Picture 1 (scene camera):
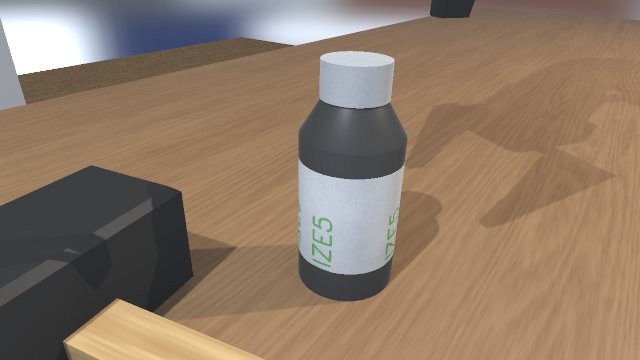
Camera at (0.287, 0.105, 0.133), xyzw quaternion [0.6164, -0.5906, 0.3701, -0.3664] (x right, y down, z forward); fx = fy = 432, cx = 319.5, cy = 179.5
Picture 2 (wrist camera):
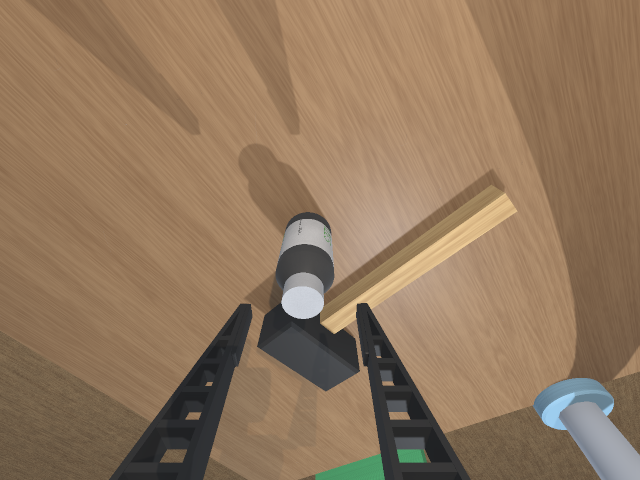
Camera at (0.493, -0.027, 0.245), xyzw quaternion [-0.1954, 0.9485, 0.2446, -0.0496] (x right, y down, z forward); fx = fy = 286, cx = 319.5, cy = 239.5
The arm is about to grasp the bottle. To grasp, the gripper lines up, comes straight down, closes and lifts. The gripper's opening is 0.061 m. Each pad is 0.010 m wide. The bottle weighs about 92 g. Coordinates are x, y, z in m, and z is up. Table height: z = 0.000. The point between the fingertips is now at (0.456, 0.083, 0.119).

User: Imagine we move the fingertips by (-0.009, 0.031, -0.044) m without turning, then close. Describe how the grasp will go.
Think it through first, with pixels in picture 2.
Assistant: Open fingertips: (263, 301) and (342, 301)
Their height above the table: 0.074 m
Way in: clear.
The fingers overlap it by 0.006 m from their tips.
They meet a corner or a slope.
That's too steep for friction to hold.
Answer: It slips out as the fingers close.
